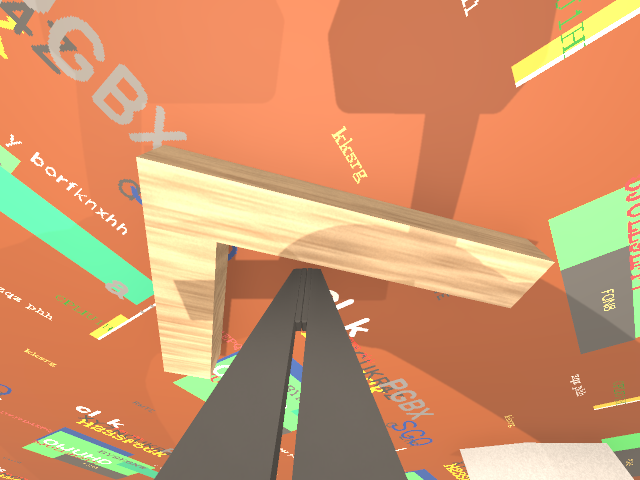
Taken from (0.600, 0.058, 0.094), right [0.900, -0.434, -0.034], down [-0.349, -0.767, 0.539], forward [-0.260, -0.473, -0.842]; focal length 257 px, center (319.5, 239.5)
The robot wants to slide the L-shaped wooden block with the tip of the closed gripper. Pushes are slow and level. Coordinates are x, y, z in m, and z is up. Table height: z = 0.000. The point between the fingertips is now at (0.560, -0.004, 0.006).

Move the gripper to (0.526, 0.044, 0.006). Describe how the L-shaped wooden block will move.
It slides along with almost no turn.

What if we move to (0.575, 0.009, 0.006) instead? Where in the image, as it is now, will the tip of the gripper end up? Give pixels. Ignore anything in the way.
(324, 236)

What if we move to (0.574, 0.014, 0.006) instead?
(317, 228)
